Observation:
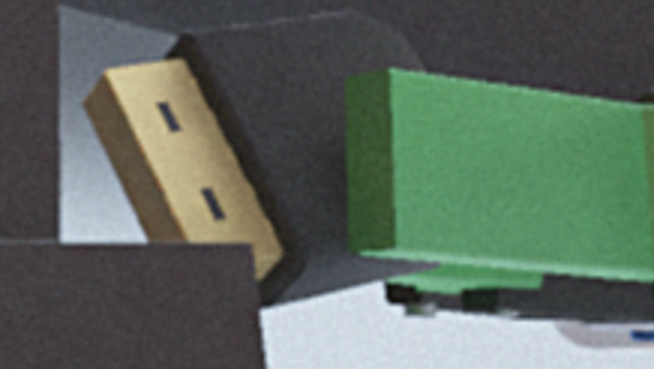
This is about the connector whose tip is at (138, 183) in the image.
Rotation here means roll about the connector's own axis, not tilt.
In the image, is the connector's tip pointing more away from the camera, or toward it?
Toward
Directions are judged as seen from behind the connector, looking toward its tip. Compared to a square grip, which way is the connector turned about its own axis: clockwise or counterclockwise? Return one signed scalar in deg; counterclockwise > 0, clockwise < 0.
-27.7
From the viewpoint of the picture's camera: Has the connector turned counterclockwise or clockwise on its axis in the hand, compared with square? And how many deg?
Counterclockwise, 27.7°
